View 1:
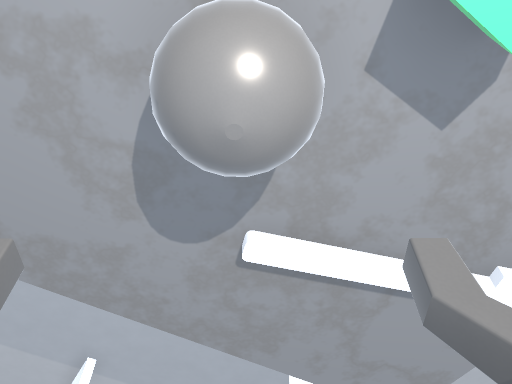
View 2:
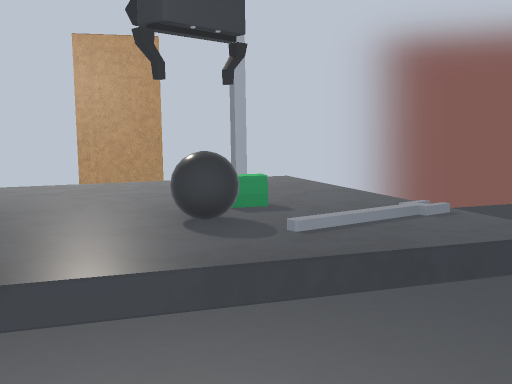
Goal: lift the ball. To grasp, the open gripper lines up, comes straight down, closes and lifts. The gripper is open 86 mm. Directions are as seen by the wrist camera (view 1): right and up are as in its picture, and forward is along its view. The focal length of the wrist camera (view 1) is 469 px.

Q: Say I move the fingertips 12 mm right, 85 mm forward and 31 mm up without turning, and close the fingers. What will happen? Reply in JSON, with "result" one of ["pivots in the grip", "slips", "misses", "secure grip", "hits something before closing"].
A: {"result": "slips"}
